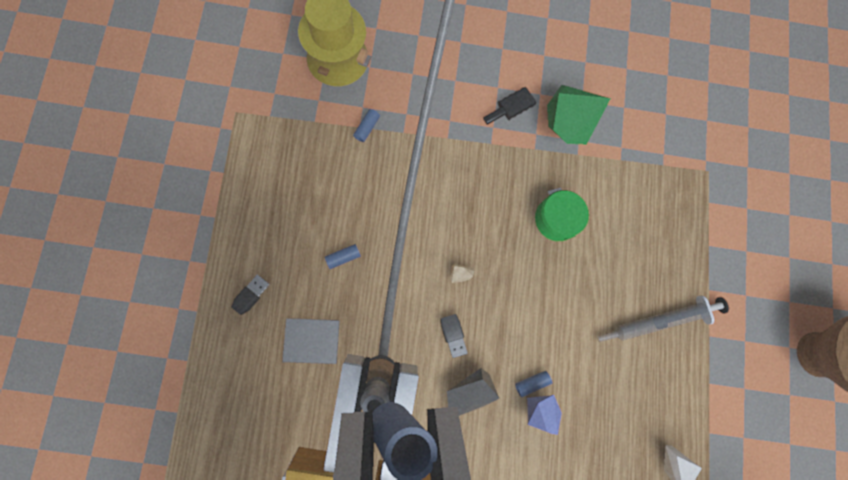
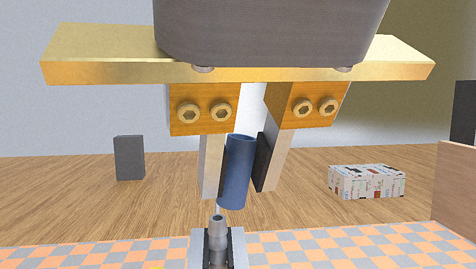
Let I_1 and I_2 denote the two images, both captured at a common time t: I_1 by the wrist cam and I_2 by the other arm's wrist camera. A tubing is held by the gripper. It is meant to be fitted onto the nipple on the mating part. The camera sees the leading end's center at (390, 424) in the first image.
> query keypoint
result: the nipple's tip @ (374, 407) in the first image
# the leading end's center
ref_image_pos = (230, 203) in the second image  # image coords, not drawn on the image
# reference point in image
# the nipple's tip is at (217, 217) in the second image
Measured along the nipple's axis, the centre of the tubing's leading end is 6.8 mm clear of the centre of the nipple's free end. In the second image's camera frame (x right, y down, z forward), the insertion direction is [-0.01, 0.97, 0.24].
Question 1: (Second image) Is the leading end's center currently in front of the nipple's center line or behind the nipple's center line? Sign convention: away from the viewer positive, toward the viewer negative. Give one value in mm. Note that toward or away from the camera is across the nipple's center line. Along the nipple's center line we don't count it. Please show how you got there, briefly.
The second image: leading end at (230, 203), nipple at (217, 217)
The first image: leading end at (390, 424), nipple at (374, 407)
Let g be the gap along the axis, d the offset away from the second image's camera, and s the offset to the right in the second image
s ≈ 4.8 mm
In the second image it looks 4.9 mm out along the axis: 0.86 g + 0.5 d - 0.01 s = 4.9
In the first image it looks 3.3 mm out along the axis: 0.22 g - 0.98 d + 0.01 s = 3.3
Solving: g = 6.8 mm, d = -1.8 mm
So: -1.8
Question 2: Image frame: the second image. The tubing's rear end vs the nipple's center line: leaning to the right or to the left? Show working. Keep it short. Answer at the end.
Leading end at (230, 203)
20 mm back along its center line: (239, 152)
If it were straight, that would be at (230, 152)
The difference has a component of 9.6 px to the right
At about 2.79 px/mm, that's 9.6 / 2.79 = 3.4 mm
Its rear end leans asin(3.4 / 20) = 10° that way, so its leading end points to the left
So: right
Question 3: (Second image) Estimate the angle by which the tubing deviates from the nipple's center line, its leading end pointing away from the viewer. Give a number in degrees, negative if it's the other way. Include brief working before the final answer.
Leading end at (230, 203)
20 mm back along its center line: (239, 152)
If it were straight, that would be at (230, 152)
The difference has a component of 0.7 px away from the viewer
At about 0.86 px/mm, that's 0.7 / 0.86 = 0.8 mm
Its rear end leans asin(0.8 / 20) = 2° that way, so its leading end points toward the viewer
So: -2
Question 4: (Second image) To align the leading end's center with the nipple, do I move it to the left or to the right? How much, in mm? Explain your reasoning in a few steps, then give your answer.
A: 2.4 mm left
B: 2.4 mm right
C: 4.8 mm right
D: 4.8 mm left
Leading end at (230, 203), nipple at (217, 217)
Gap along the axis ≈ 6.8 mm
Pushed straight on, it lands at (230, 220)
Its miss has a component of 12.7 px to the right
Scale that way ≈ 2.63 px/mm
Offset = 12.7 / 2.63 = 4.8 mm
So: D
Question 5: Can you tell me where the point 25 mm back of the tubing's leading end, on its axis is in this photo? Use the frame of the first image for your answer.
(410, 453)
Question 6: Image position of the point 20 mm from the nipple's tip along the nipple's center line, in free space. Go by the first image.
(370, 426)
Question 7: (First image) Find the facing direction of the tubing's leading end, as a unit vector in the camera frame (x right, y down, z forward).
[-0.23, 0.10, 0.97]
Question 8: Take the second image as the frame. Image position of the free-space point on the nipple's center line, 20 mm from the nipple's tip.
(216, 169)
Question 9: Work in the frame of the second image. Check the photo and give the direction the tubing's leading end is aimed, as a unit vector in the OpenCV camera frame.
[-0.18, 0.97, 0.19]
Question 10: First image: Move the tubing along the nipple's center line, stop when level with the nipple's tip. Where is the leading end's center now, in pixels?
(390, 417)
